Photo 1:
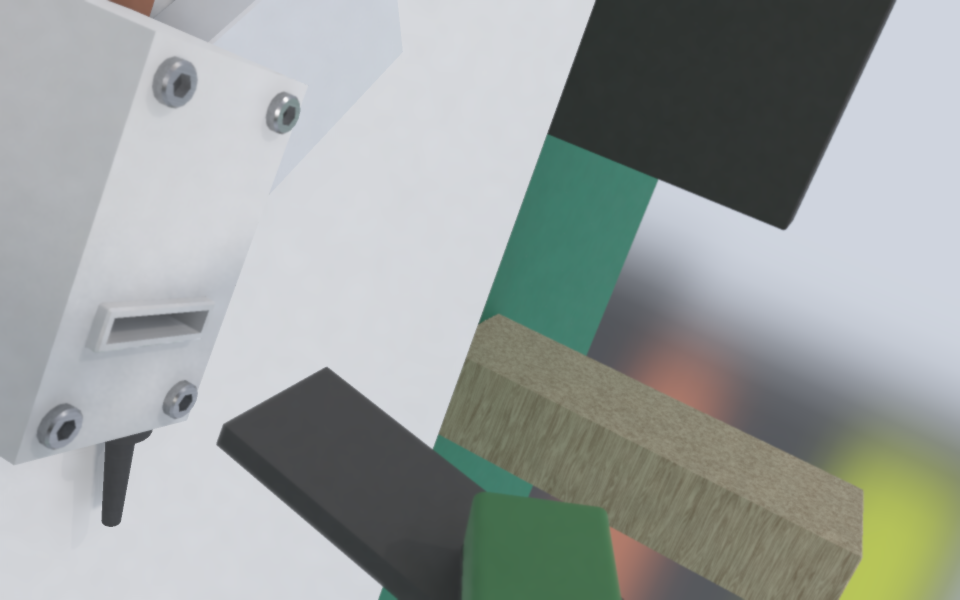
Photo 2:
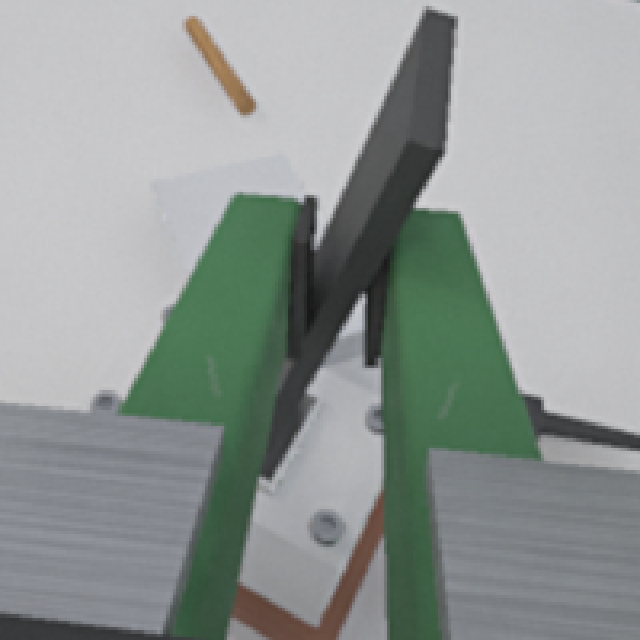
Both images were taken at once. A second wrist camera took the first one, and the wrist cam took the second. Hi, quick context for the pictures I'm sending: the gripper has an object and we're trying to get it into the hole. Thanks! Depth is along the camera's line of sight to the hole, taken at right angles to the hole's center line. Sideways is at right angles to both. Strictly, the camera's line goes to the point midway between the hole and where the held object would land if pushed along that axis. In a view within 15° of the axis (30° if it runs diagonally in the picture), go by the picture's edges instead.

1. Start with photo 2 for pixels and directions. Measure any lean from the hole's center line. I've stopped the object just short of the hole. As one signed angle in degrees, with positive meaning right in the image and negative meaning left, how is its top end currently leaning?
9°
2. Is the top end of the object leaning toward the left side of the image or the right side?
Right side
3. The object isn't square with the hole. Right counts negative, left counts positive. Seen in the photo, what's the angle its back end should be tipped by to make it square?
9°
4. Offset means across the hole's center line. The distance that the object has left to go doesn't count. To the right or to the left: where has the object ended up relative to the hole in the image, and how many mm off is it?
To the left, 4 mm
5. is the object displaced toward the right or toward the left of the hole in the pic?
toward the left
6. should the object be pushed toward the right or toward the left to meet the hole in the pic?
toward the right
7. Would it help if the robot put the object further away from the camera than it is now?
Yes
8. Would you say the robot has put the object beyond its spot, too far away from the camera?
No
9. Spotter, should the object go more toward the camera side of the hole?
No
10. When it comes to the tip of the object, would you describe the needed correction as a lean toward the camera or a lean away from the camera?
Toward
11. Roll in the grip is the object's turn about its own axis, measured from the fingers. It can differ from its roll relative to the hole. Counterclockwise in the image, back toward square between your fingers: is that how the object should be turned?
Yes
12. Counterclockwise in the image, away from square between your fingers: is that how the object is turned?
No
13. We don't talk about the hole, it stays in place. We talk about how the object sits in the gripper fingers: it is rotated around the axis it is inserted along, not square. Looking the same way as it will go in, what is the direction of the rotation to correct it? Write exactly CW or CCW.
CCW
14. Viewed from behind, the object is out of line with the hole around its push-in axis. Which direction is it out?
Counterclockwise
